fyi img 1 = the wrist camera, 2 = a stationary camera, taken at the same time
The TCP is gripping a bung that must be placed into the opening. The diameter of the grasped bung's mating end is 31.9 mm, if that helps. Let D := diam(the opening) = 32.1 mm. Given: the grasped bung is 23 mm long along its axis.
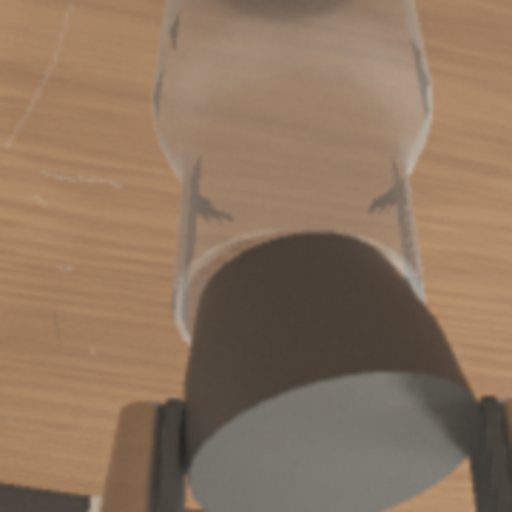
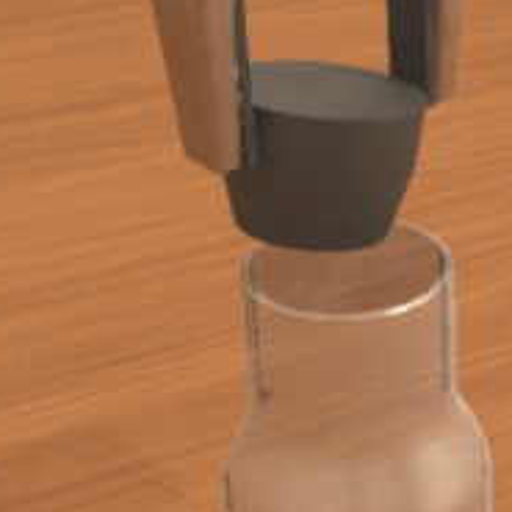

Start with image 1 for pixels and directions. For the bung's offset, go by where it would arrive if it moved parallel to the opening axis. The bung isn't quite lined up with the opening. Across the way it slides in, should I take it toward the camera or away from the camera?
away
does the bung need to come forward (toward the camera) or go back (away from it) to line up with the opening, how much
back, 8.5 mm
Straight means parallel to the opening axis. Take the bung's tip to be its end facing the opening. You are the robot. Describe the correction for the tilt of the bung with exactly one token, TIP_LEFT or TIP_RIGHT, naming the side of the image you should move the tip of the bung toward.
TIP_RIGHT
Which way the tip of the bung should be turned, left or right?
It should be turned to the right.
